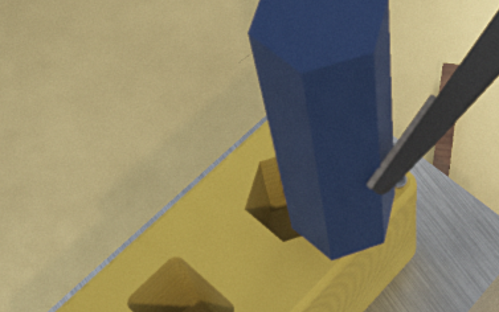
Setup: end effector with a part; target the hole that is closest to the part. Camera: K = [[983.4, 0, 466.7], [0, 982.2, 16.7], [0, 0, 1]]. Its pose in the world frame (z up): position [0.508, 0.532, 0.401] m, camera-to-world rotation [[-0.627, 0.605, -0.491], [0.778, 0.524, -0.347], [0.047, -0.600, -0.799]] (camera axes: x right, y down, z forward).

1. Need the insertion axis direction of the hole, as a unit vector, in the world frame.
[0.00, 0.00, -1.00]
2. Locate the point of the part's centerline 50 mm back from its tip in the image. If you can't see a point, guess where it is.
x=333, y=126
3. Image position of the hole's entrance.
x=297, y=192
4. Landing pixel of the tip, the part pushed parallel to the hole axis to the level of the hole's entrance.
x=344, y=212
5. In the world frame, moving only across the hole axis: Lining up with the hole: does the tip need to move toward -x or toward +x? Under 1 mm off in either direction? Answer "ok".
+x
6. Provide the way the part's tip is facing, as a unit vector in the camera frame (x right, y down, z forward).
[-0.05, 0.60, 0.80]
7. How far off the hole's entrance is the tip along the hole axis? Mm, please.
1.1 mm
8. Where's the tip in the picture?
x=344, y=211
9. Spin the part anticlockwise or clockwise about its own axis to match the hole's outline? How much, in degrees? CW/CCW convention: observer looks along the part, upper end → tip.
0°
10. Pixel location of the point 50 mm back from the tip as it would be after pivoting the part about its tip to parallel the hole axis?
x=334, y=125
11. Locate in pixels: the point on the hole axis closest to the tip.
x=297, y=190
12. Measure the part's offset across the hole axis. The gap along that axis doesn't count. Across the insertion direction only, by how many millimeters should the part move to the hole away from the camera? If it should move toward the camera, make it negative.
+9.5 mm
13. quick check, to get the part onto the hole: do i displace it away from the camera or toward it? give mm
away from the camera, 9.5 mm
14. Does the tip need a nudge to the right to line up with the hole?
No
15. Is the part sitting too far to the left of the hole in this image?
No
